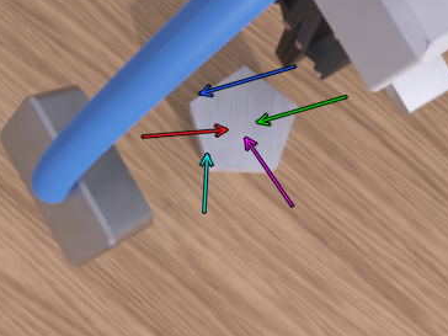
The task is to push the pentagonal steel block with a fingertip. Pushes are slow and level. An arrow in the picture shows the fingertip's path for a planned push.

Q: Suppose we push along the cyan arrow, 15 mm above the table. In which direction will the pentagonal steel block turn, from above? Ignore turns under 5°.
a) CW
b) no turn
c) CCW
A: a
